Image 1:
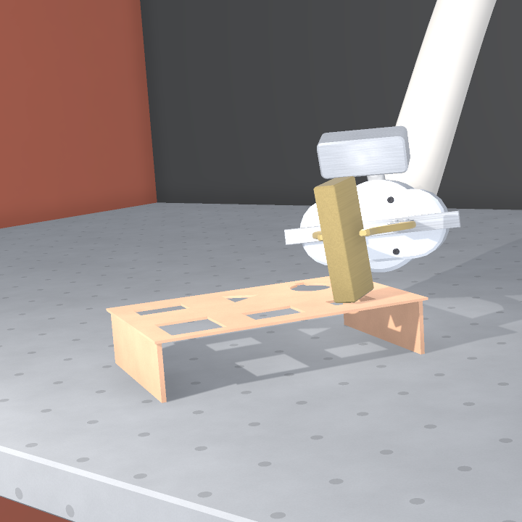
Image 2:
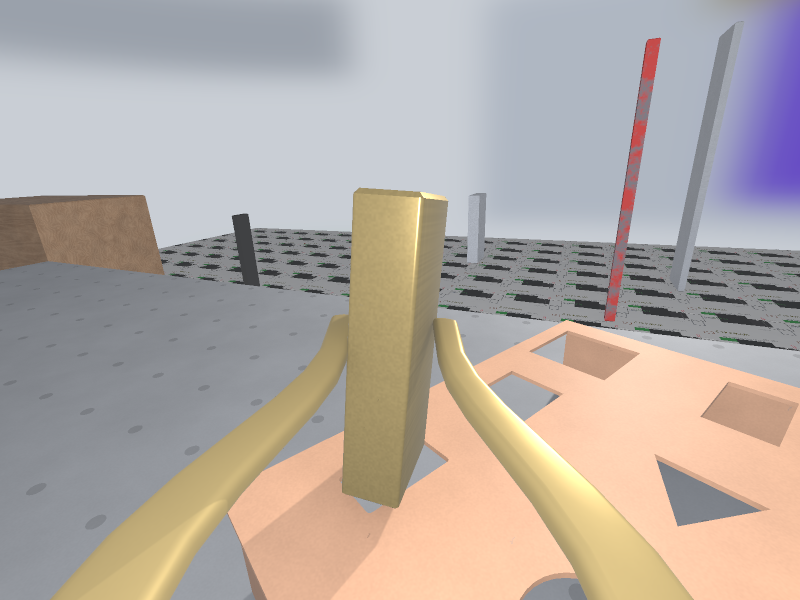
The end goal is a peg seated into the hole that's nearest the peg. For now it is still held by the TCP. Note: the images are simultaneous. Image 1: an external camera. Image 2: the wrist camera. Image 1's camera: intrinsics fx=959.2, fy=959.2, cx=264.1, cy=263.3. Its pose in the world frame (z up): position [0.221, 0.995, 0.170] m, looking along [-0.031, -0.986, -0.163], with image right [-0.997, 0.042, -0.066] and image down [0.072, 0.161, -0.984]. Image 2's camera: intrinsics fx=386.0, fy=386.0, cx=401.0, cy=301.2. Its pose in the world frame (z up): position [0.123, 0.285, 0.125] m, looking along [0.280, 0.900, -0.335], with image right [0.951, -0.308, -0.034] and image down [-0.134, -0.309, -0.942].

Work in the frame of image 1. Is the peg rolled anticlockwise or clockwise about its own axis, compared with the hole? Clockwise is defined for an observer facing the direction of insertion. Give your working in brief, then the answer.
Across its tip, its midline runs from (345, 296) to (363, 296)
Matched to the hole, that would run from (349, 294) to (359, 298)
So it's rolled about 34° anticlockwise
=> Anticlockwise
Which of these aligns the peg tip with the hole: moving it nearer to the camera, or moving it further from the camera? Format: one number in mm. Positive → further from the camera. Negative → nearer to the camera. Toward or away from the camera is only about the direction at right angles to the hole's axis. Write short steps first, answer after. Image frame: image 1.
Image 1: tip at (354, 296), hole at (350, 300)
Image 2: tip at (386, 468), hole at (395, 469)
Let g be the gap along the axis, d the offset away from image 1's camera, and s the offset to the right in image 1
s ≈ 2.7 mm
In image 1 it looks 2.5 mm out along the axis: 0.98 g + 0.21 d = 2.5
In image 2 it looks 0.4 mm out along the axis: 0.73 g - 0.68 d - 0.1 s = 0.4
Solving: g = 2.2 mm, d = 1.4 mm
=> -1.4
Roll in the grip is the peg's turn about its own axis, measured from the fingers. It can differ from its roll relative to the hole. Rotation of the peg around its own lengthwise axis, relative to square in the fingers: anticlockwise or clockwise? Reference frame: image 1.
Clockwise
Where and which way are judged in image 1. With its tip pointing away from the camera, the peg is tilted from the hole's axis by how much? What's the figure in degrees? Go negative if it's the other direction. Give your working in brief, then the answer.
If it were straight, the peg would be seen about 78° from end-on
It's seen about 75° from end-on
Its top leans 78 - 75 = 3° nearer to the camera, so its tip points further from the camera
=> 3
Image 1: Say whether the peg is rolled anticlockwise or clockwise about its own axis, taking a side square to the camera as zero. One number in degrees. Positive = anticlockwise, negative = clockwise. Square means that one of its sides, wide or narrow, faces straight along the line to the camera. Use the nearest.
-29
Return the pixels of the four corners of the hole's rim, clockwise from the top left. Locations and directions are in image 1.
(324, 301), (364, 295), (376, 299), (336, 305)
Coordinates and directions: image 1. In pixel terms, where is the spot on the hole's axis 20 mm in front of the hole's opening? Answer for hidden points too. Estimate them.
(349, 270)
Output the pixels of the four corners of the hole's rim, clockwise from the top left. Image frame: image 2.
(337, 478), (415, 433), (450, 459), (368, 514)
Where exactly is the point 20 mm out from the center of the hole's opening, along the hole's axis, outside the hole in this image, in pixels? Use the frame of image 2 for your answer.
(392, 412)
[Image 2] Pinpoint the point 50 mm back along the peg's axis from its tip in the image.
(398, 304)
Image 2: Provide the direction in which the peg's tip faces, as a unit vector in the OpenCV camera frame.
[-0.07, 0.96, 0.25]
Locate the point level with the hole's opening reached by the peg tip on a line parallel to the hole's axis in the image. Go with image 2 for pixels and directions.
(387, 474)
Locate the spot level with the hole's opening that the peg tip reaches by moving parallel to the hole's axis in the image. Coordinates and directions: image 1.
(354, 299)
